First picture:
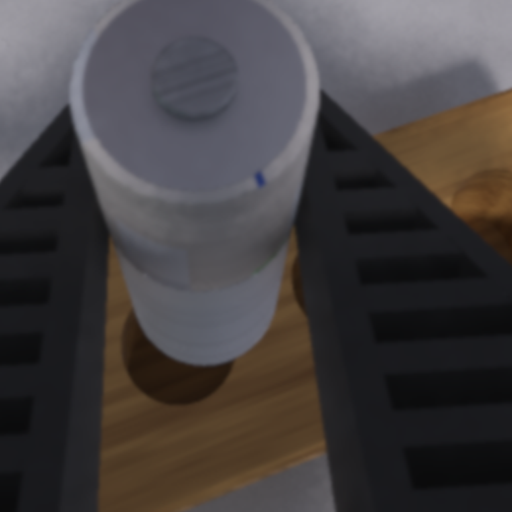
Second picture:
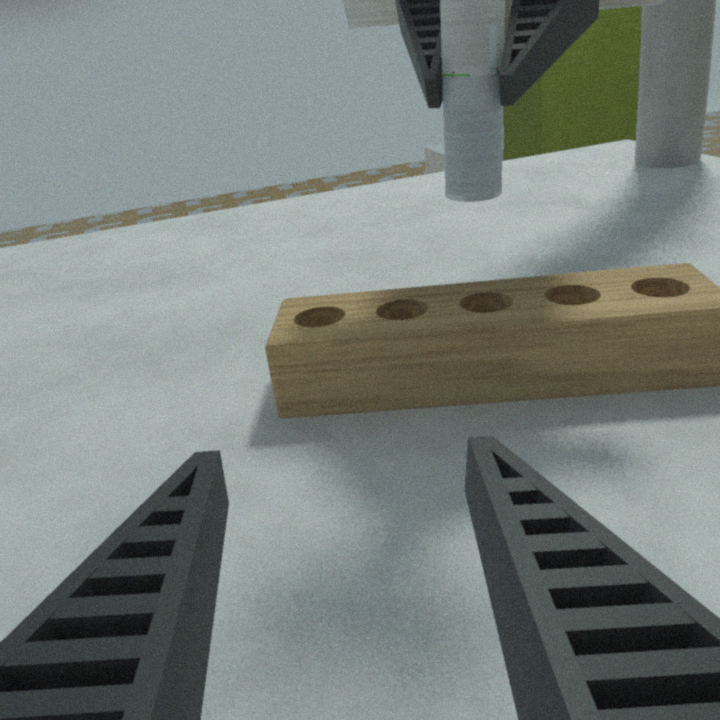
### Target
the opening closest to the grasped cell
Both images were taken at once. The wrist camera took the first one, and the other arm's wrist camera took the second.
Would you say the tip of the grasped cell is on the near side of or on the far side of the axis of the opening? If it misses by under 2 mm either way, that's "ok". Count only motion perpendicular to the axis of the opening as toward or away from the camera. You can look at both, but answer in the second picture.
ok
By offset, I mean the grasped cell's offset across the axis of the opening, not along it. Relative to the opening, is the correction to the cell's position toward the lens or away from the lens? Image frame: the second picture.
Toward the lens
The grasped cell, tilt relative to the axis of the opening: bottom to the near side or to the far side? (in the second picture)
far side
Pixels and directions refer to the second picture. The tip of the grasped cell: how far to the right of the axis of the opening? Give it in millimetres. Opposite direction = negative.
-3.8
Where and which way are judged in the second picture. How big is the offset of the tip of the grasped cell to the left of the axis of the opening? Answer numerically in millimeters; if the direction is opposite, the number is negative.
3.8
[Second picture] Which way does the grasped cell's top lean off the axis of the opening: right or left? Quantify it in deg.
right, 2°
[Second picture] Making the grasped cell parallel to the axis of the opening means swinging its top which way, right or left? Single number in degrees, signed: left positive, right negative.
2
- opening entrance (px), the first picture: (179, 342)
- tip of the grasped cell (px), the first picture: (205, 289)
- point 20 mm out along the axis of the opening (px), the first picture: (178, 321)
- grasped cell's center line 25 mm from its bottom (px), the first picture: (202, 238)
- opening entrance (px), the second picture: (486, 302)
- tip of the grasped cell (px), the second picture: (473, 194)
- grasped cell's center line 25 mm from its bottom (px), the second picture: (472, 125)
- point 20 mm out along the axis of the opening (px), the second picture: (485, 254)
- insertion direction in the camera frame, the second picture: [0.11, 0.89, 0.45]
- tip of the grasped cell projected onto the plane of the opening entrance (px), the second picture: (476, 301)
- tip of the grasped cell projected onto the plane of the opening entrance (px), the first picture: (200, 341)
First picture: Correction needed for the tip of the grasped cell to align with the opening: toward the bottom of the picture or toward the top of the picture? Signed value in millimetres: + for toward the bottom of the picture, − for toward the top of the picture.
0.1
